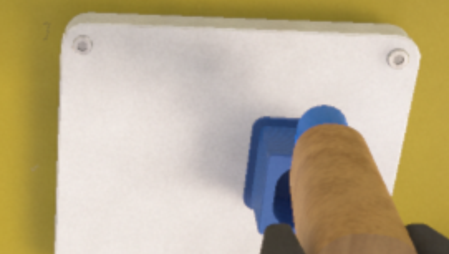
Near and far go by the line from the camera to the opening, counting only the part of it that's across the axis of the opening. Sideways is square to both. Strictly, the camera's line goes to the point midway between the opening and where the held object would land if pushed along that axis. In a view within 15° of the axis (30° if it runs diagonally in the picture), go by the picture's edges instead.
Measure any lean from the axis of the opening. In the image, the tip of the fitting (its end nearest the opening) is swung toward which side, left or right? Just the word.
right

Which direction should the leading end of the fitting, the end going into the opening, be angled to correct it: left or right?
left

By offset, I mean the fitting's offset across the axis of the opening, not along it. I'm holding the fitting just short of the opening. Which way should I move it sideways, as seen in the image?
Left.

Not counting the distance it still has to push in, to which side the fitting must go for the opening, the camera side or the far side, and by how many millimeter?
To the far side, 14.2 mm.

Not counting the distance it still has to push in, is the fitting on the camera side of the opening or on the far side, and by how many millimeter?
On the camera side, 14.2 mm.

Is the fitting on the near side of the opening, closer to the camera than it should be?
Yes
